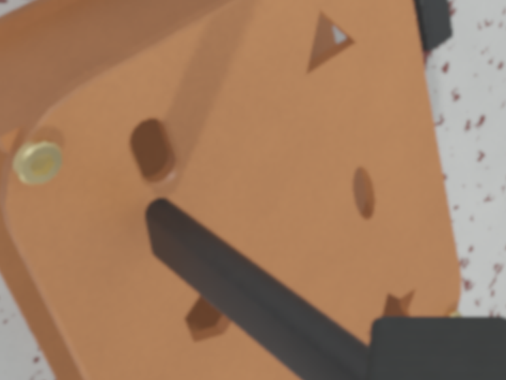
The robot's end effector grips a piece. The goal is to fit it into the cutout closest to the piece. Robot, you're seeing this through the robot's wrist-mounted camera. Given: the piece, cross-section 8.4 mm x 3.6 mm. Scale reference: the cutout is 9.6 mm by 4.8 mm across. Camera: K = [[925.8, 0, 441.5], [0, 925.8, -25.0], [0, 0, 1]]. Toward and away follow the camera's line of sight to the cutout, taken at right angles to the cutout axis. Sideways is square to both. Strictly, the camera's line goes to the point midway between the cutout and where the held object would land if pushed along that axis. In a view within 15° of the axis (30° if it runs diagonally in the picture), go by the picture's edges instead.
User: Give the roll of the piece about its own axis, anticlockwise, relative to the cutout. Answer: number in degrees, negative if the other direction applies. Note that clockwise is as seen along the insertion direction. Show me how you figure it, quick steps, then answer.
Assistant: Across its tip, its midline runs from (148, 234) to (175, 221)
Matched to the cutout, that would run from (148, 236) to (174, 219)
So it's rolled about 11° clockwise
Answer: -11
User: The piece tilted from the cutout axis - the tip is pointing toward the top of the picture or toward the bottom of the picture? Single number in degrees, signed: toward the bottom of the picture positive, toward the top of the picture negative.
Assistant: 1
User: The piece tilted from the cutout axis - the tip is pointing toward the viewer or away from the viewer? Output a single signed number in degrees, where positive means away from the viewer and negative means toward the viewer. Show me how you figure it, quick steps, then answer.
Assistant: If it were straight, the piece would be seen about 43° from end-on
It's seen about 36° from end-on
Its back end leans 43 - 36 = 7° toward the viewer, so its tip points away from the viewer
Answer: 7
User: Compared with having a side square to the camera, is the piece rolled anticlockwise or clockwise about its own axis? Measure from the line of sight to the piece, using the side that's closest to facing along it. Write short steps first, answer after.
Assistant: Across its tip, its midline runs from (148, 234) to (175, 221)
Square to the camera, that would run from (151, 240) to (171, 216)
So it's rolled about 33° clockwise
Answer: clockwise
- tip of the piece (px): (161, 228)
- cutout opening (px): (155, 152)
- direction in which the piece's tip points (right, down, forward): [-0.68, -0.17, 0.71]
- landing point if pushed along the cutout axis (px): (142, 212)
